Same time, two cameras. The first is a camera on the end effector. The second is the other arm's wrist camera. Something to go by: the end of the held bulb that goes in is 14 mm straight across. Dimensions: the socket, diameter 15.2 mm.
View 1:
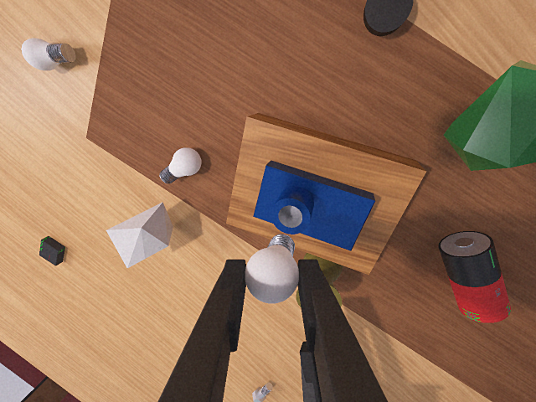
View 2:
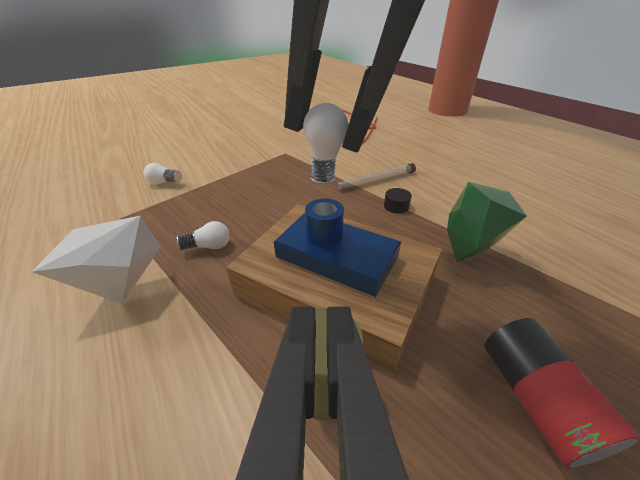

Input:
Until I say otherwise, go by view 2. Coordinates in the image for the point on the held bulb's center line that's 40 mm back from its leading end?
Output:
[327, 105]
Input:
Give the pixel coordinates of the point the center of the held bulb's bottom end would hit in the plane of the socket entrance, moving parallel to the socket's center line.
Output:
[322, 213]
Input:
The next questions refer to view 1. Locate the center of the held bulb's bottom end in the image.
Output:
[282, 244]
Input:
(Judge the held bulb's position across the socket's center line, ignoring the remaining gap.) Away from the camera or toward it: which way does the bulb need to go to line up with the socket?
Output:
toward
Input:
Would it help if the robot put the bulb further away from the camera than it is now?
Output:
No
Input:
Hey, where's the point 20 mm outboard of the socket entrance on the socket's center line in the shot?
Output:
[283, 232]
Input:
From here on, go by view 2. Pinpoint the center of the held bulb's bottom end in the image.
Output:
[322, 179]
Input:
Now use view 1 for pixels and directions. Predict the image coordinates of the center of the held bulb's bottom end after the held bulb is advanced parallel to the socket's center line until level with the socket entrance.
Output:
[290, 224]
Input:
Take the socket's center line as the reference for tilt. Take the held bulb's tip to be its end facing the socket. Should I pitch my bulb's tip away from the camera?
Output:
No.
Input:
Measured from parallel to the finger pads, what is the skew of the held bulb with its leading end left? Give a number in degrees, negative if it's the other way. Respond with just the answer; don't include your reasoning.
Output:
-12
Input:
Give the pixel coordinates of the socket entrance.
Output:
[290, 216]
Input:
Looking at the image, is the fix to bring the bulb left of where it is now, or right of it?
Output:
The fix is to bring it left.
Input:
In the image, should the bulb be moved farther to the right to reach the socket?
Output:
No
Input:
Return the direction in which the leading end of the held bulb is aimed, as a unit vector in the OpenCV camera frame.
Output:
[0.20, -0.31, 0.93]
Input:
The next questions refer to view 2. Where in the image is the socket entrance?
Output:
[324, 208]
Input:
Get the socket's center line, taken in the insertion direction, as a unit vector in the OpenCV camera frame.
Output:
[0.02, 0.77, 0.64]
